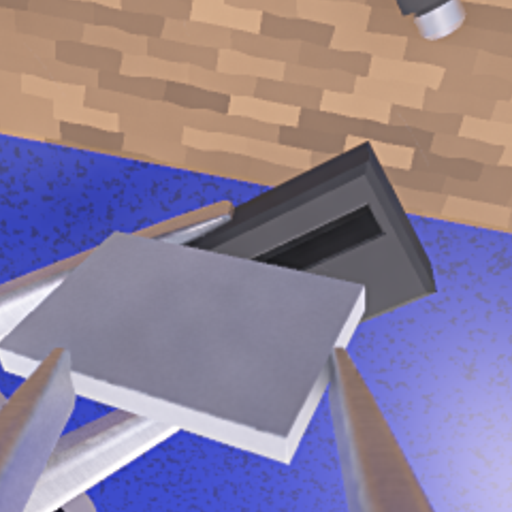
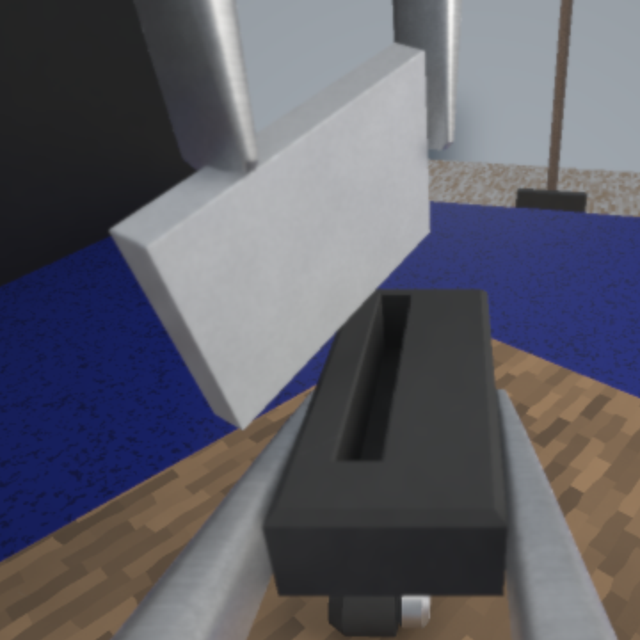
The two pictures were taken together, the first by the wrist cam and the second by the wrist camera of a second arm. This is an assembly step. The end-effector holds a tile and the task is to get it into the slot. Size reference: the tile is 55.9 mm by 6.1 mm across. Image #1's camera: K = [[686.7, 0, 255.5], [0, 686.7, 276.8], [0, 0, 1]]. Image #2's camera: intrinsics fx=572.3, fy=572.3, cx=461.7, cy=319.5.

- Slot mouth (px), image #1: (257, 273)
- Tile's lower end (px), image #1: (232, 267)
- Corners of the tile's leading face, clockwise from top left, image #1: (115, 230), (365, 284), (364, 309), (120, 253)
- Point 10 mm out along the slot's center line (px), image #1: (251, 295)
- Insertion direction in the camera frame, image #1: [0.14, -0.46, 0.88]
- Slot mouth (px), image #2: (381, 357)
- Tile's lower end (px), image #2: (337, 310)
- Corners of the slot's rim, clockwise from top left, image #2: (380, 293), (410, 293), (381, 458), (334, 458)
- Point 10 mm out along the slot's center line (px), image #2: (377, 312)
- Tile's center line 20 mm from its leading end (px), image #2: (319, 227)
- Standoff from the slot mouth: 10 mm
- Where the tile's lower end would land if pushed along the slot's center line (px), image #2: (343, 357)
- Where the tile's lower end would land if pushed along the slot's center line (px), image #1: (240, 246)
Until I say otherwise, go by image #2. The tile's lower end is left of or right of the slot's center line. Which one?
Left
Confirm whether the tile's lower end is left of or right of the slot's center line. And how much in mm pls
7 mm left
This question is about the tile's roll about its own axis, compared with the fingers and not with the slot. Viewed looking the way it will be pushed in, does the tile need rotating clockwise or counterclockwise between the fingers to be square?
clockwise
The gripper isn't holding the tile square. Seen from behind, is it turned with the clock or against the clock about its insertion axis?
It's turned against the clock.
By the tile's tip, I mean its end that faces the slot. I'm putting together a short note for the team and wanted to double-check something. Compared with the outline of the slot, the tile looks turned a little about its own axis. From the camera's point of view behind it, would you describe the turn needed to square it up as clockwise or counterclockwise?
Counterclockwise
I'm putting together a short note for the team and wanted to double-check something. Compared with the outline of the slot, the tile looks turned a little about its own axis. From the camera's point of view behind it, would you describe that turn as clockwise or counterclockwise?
Clockwise
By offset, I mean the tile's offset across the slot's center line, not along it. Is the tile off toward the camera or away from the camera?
away from the camera
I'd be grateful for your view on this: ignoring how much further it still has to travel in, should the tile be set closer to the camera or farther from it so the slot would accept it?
closer
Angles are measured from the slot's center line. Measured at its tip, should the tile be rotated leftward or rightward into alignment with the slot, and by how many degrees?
Leftward, 3°
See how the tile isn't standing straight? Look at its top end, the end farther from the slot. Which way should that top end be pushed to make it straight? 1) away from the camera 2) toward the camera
1
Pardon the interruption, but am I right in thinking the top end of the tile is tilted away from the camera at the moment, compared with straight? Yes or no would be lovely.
No
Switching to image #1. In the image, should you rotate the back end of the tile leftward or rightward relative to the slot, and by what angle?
Rightward, 13°
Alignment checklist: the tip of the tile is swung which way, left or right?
right
